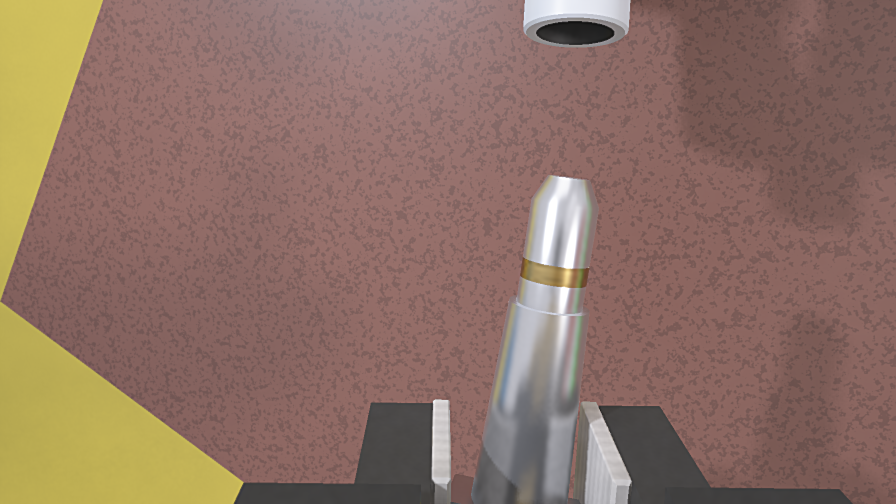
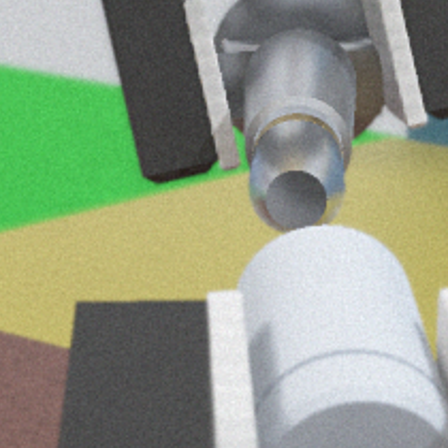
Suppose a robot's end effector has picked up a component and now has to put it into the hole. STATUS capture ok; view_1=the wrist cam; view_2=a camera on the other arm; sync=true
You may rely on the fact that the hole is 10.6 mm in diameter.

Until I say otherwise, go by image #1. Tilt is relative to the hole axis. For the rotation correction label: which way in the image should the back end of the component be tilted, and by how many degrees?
Right, 5°
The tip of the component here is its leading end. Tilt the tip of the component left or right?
Left
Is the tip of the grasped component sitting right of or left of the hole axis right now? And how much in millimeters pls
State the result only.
0 mm
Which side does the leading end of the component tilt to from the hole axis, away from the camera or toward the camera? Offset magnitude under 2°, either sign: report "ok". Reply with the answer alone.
Toward
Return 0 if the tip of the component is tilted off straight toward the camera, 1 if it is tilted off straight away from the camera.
0
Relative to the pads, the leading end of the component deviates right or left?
Right
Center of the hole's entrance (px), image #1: (574, 33)
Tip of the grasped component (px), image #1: (569, 177)
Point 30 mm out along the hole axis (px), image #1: (561, 253)
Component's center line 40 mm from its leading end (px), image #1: (526, 452)
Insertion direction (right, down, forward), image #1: [0.06, -1.00, -0.01]
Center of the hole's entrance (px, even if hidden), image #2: (321, 303)
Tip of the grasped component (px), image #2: (296, 199)
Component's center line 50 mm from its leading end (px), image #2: (300, 79)
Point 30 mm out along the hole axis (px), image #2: (290, 156)
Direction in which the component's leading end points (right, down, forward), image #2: [-0.08, 0.16, -0.98]
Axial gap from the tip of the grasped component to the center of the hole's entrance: 20 mm
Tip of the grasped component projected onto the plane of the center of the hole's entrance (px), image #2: (317, 303)
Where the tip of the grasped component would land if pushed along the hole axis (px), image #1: (577, 33)
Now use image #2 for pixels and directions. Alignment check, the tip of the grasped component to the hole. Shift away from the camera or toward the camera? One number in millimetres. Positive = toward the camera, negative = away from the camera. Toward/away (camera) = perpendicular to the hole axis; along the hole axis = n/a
0
